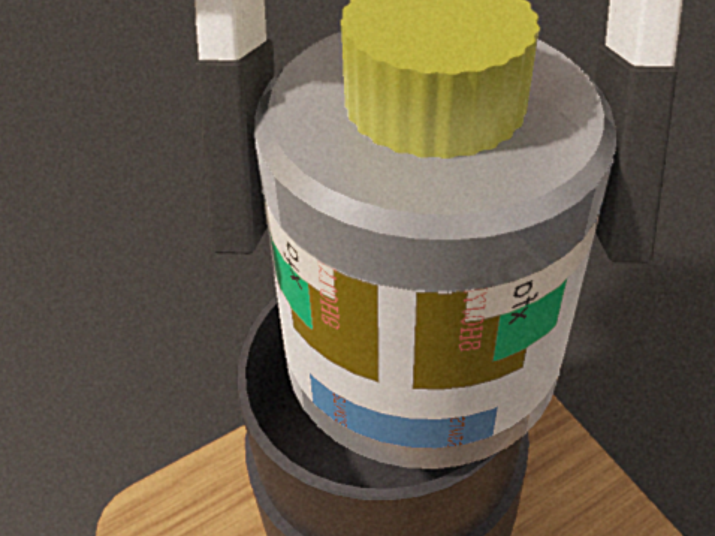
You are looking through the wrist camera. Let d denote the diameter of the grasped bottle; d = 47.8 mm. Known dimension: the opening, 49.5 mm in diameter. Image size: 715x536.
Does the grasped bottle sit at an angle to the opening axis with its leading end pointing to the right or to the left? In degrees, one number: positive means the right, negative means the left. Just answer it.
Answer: -1

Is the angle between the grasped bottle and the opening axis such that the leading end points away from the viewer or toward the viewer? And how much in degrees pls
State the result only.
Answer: toward, 2°

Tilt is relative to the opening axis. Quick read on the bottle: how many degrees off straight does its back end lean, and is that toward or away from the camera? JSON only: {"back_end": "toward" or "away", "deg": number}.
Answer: {"back_end": "away", "deg": 2}

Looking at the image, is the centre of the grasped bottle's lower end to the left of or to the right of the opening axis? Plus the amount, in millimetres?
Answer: right, 7.0 mm

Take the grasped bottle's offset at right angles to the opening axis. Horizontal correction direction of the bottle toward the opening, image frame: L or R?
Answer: L

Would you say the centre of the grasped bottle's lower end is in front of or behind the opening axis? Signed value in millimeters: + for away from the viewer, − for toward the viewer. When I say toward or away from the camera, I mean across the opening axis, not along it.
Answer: 0.5

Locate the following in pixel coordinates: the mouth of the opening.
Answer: (383, 360)

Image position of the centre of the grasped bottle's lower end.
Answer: (422, 354)

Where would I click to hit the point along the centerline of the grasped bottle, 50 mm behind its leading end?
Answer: (434, 128)

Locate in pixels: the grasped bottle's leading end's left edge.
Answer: (300, 354)

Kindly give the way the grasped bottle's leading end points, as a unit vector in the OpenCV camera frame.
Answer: [-0.01, 0.70, 0.72]

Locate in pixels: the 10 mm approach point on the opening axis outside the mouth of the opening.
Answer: (382, 326)

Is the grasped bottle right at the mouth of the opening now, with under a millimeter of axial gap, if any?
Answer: yes

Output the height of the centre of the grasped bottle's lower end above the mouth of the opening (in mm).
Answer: 1.0 mm

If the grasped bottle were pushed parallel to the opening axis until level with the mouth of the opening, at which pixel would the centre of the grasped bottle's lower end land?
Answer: (422, 357)

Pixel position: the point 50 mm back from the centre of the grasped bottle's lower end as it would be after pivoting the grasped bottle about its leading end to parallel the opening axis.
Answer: (425, 135)

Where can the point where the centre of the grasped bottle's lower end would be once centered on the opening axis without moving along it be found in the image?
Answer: (383, 357)

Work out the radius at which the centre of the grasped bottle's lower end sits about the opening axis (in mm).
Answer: 7.0 mm
